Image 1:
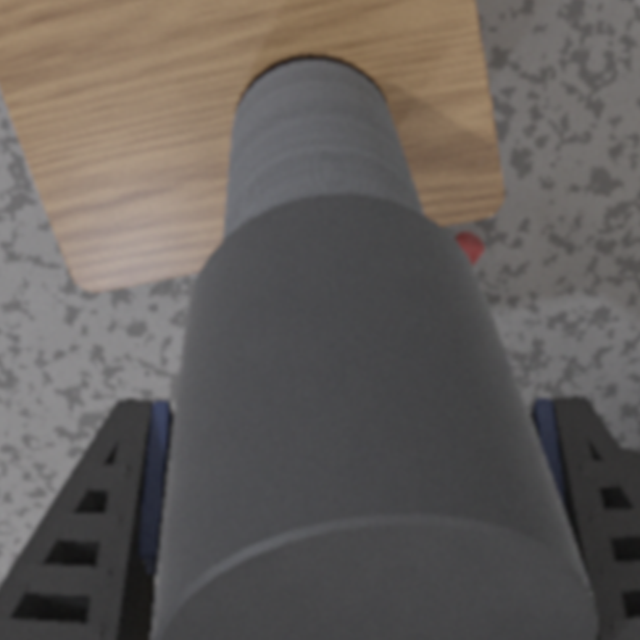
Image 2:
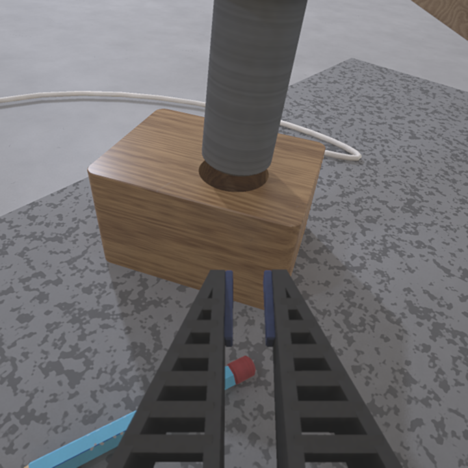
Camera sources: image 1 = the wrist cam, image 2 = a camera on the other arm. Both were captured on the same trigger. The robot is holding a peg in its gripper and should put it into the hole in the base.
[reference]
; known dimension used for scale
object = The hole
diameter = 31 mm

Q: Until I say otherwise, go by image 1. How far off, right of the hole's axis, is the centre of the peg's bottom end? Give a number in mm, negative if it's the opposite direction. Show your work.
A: Tip at (312,133), hole at (312,129)
Gap along the axis ≈ 5.9 mm
Pushed straight in, it lands at (312,122)
Its miss has a component of 0.4 px left
Scale that way ≈ 5.15 px/mm
Offset = 0.4 / 5.15 = 0.1 mm
Answer: -0.1
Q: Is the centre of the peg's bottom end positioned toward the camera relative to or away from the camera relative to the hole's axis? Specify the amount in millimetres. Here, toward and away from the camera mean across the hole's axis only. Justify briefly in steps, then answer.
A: Image 1: tip at (312,133), hole at (312,129)
Image 2: tip at (236,158), hole at (233,171)
Let g be the gap along the axis, d the offset away from image 1's camera, and s the offset to the right in image 1
s ≈ -0.1 mm
In image 1 it looks 0.9 mm out along the axis: 0.37 g + 0.93 d = 0.9
In image 2 it looks 5.6 mm out along the axis: 0.84 g - 0.46 d - 0.27 s = 5.6
Solving: g = 5.9 mm, d = -1.4 mm
Answer: toward, 1.4 mm
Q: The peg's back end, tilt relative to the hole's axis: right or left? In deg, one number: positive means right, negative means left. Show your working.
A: Tip at (312,133)
50 mm back along its center line: (328,264)
If it were straight, that would be at (307,266)
The difference has a component of 21.0 px right
At about 7.07 px/mm, that's 21.0 / 7.07 = 3.0 mm
Its back end leans asin(3.0 / 50) = 3° that way, so its tip points left
Answer: 3
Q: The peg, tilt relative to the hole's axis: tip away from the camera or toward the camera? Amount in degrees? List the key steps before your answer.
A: If it were straight, the peg would be seen about 22° from end-on
It's seen about 22° from end-on
Its back end leans 22 - 22 = 0°
Answer: 0°
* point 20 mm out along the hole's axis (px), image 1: (311,170)
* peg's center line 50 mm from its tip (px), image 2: (255,35)
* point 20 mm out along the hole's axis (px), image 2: (237,129)
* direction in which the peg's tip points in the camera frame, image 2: [-0.13, 0.72, 0.68]
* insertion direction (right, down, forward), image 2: [-0.07, 0.75, 0.66]
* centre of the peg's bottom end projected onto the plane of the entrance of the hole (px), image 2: (235,170)
